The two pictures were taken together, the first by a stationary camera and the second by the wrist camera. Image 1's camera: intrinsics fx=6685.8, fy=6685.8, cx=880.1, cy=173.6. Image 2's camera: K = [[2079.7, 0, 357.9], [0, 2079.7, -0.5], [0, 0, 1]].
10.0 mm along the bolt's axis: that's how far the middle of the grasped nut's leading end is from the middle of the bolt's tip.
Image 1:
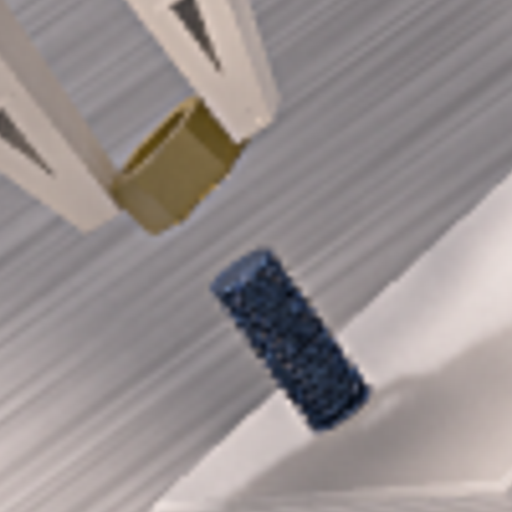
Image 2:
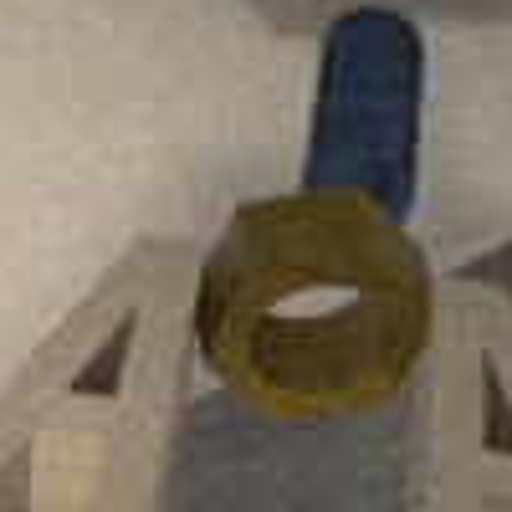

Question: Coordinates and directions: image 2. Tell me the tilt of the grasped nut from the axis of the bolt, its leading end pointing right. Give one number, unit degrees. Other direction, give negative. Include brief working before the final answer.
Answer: Leading end at (307, 266)
10 mm back along its center line: (328, 378)
If it were straight, that would be at (292, 373)
The difference has a component of 36.2 px right
At about 16.73 px/mm, that's 36.2 / 16.73 = 2.2 mm
Its tail end leans asin(2.2 / 10) = 13° that way, so its leading end points left
Answer: -13
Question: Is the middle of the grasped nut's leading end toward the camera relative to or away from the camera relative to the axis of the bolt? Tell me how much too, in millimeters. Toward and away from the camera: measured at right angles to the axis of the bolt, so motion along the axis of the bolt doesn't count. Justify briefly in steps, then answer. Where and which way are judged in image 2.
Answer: Image 2: leading end at (307, 266), bolt at (356, 200)
Image 1: leading end at (204, 186), bolt at (239, 268)
Let g be the gap along the axis, d the offset away from image 2's camera, and s the offset to the right in image 2
s ≈ -2.7 mm
In image 2 it looks 4.5 mm out along the axis: 0.62 g + 0.79 d + 0.01 s = 4.5
In image 1 it looks 8.9 mm out along the axis: 0.97 g + 0.24 d + 0.07 s = 8.9
Solving: g = 9.9 mm, d = -2.0 mm
Answer: toward, 2.0 mm
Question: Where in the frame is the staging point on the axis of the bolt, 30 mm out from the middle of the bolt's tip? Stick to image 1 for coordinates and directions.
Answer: (72, 35)
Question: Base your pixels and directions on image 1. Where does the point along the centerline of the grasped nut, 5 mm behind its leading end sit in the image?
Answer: (168, 152)
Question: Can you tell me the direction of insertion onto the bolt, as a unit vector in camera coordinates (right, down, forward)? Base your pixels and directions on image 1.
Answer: [0.54, 0.79, 0.30]
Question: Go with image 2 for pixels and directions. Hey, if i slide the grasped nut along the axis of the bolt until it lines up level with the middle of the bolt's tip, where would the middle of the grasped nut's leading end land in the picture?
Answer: (320, 171)
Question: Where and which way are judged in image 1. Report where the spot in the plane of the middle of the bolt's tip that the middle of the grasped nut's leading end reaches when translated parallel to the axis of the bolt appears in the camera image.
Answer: (259, 263)
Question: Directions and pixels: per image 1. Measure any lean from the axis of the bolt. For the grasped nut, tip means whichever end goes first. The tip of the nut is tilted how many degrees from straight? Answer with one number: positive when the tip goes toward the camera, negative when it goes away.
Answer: +5°
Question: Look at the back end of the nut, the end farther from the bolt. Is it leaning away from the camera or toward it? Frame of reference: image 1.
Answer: Away
